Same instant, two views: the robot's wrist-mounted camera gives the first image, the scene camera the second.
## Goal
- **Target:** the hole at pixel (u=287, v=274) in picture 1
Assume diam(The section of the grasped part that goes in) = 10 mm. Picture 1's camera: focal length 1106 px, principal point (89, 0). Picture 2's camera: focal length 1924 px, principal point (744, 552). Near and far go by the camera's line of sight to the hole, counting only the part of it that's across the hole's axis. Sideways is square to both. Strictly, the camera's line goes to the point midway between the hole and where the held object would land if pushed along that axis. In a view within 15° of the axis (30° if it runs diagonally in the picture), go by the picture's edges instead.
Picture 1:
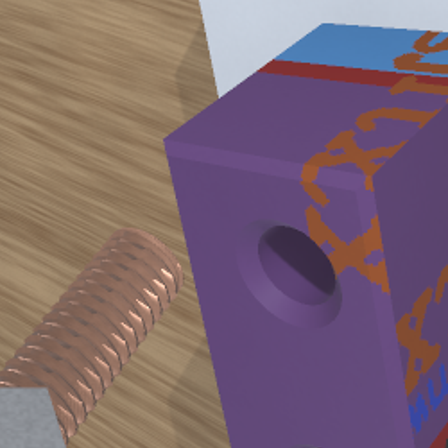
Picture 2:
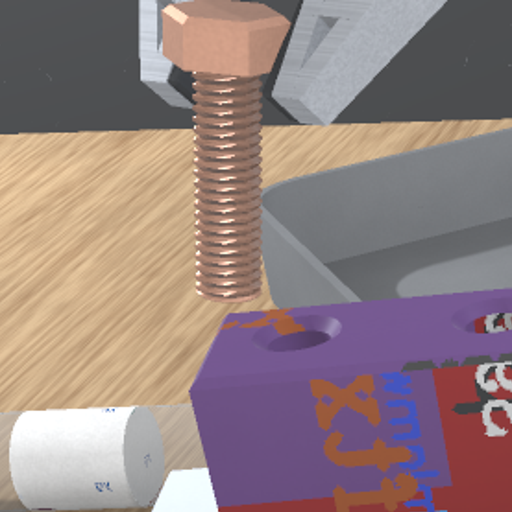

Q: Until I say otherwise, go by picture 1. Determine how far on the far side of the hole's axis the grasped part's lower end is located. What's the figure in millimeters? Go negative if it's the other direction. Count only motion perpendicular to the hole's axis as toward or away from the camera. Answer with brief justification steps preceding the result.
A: Picture 1: tip at (148, 258), hole at (287, 274)
Picture 2: tip at (229, 292), hole at (296, 333)
Let g be the gap along the axis, d the offset away from picture 1's camera, and s the offset downward in picture 1
s ≈ -11.5 mm
In picture 1 it looks 10.1 mm out along the axis: 0.75 g + 0.66 d + 0.04 s = 10.1
In picture 2 it looks 7.7 mm out along the axis: 0.93 g - 0.32 d + 0.18 s = 7.7
Solving: g = 11.5 mm, d = 2.9 mm
So: 2.9

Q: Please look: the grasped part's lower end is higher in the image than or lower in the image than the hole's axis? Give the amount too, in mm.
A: higher, 11.5 mm

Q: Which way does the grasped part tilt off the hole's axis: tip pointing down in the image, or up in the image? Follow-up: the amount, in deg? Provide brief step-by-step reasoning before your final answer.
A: Tip at (148, 258)
10 mm back along its center line: (98, 322)
If it were straight, that would be at (90, 307)
The difference has a component of 17.1 px down in the image
At about 9.6 px/mm, that's 17.1 / 9.6 = 1.8 mm
Its back end leans asin(1.8 / 10) = 10° that way, so its tip points up in the image
So: up, 10°
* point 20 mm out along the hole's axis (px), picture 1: (182, 376)
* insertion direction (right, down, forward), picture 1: [0.66, -0.36, 0.66]
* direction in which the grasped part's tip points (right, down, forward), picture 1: [0.56, -0.53, 0.63]
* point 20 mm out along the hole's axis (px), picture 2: (271, 213)
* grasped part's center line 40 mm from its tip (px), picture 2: (226, 26)
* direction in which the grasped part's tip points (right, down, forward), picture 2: [-0.11, 0.89, 0.44]
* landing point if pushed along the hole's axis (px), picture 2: (244, 362)
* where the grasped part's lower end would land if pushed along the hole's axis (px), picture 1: (208, 209)

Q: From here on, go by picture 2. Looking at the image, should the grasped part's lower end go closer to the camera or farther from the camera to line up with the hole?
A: farther

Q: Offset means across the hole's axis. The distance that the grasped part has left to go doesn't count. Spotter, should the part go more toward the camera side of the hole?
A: No

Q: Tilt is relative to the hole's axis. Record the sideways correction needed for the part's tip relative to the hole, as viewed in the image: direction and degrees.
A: Right, 11°

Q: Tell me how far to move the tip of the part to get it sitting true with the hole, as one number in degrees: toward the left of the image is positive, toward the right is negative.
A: -11°
